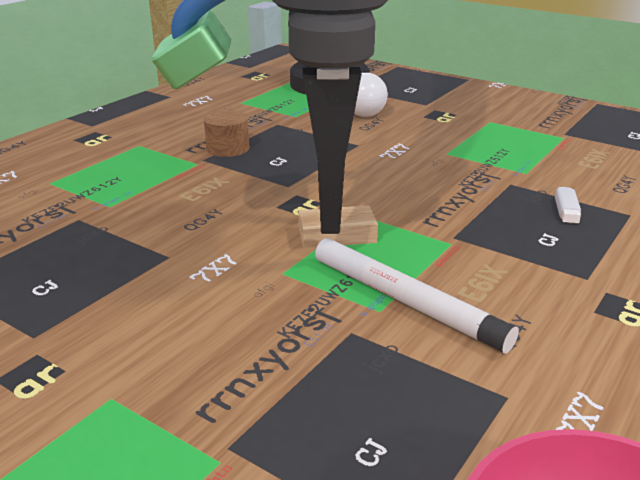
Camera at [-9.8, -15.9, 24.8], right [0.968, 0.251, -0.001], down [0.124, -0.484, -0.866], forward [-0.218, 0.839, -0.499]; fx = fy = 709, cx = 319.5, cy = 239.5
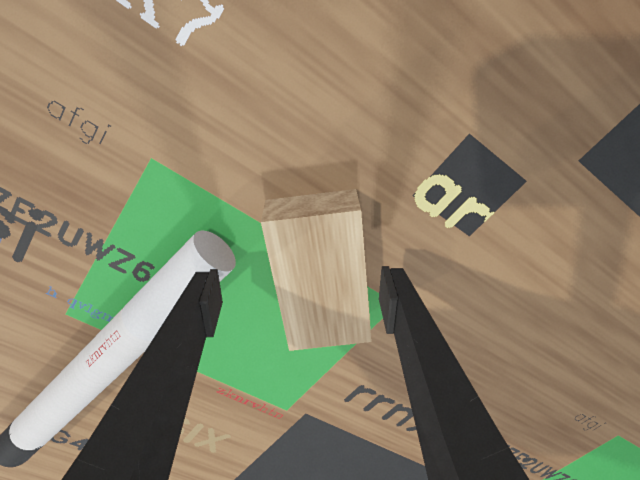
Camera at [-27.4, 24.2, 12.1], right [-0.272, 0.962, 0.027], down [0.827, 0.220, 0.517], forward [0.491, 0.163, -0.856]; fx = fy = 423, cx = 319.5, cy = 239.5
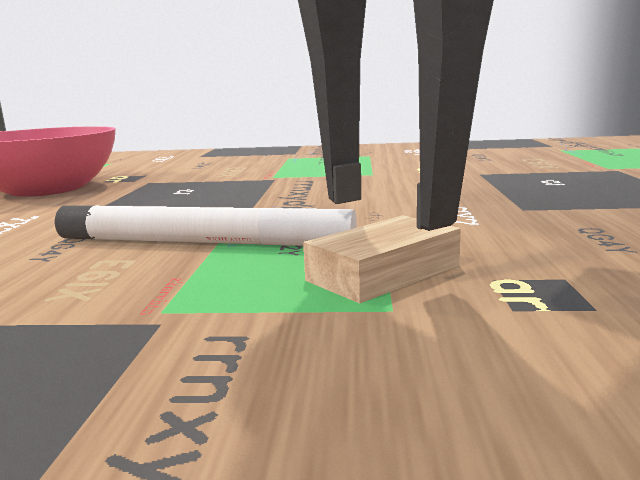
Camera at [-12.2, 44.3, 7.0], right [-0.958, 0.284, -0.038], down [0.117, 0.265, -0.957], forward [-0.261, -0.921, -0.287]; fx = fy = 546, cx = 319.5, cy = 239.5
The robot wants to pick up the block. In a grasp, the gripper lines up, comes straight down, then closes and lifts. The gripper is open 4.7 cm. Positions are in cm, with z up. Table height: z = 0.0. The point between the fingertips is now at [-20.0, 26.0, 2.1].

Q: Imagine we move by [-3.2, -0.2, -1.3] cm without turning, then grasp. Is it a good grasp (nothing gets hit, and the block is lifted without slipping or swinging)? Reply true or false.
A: false

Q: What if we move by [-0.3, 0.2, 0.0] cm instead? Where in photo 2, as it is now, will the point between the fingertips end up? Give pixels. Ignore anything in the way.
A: [309, 278]

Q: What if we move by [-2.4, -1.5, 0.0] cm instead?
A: [268, 201]

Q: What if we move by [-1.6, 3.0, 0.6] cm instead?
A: [418, 274]

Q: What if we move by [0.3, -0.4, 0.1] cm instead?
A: [283, 291]

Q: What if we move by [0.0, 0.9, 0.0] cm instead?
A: [330, 290]
